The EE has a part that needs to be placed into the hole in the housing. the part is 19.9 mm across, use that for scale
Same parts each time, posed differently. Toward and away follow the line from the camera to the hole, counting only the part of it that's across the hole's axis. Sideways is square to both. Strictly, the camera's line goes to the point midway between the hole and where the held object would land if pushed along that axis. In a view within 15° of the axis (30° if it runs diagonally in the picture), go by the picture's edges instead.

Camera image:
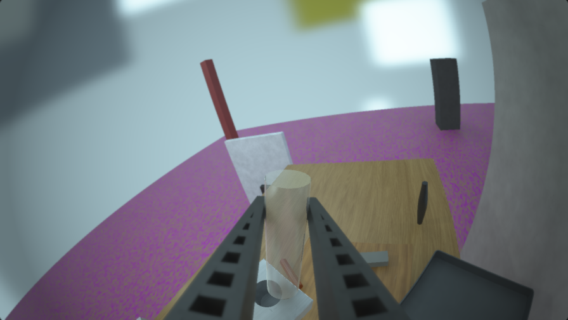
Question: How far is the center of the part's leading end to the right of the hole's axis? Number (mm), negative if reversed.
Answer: 11.1

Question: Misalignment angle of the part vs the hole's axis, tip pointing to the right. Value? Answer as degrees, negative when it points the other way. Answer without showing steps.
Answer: -13

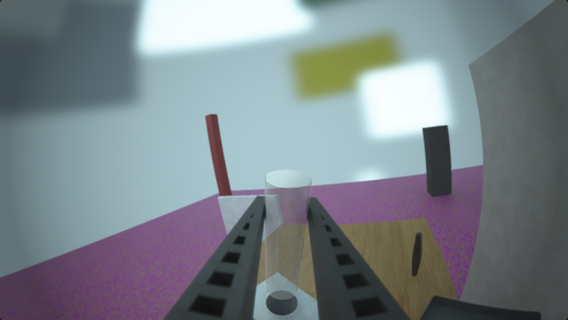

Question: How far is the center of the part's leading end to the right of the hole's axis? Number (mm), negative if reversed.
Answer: -0.4

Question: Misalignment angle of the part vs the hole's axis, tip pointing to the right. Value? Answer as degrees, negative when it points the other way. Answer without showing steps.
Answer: -1

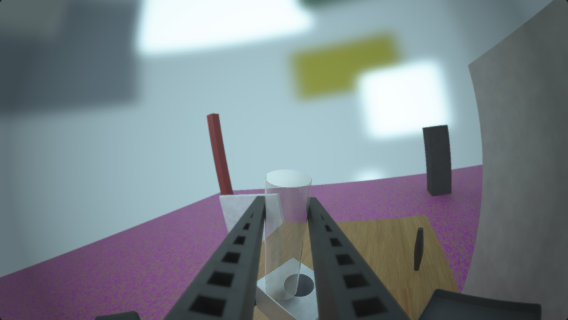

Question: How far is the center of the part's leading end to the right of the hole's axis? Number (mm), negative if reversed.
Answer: -11.4

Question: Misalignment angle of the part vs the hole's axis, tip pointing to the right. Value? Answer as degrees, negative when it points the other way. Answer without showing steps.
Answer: -1

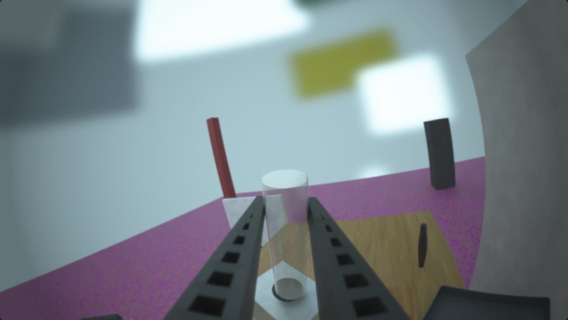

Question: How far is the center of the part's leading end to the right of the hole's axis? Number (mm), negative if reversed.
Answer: 2.2

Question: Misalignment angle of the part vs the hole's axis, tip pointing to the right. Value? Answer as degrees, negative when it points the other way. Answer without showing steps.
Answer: 2

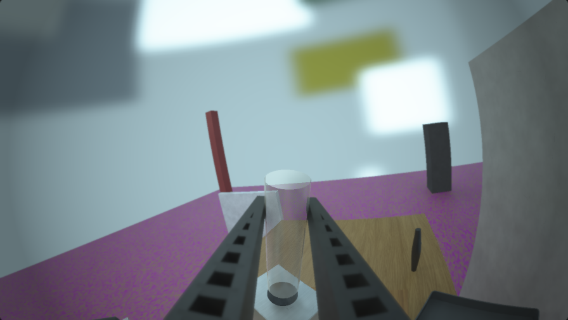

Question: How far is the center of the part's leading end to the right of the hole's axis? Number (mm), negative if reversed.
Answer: 0.2

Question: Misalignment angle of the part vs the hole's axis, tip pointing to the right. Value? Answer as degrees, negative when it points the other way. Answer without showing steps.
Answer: 0

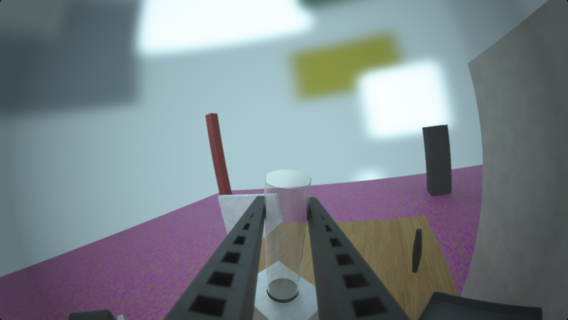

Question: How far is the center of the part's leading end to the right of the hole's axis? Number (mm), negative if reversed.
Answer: 0.0

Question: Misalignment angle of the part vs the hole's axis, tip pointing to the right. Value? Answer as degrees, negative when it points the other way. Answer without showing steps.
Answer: 0

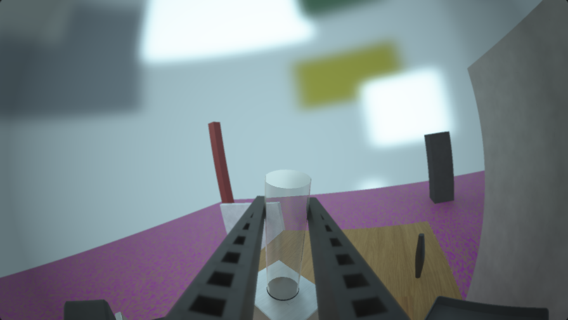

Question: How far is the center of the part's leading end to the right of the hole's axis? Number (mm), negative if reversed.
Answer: 0.0

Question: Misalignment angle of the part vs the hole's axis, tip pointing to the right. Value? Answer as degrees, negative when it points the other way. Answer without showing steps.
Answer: 0
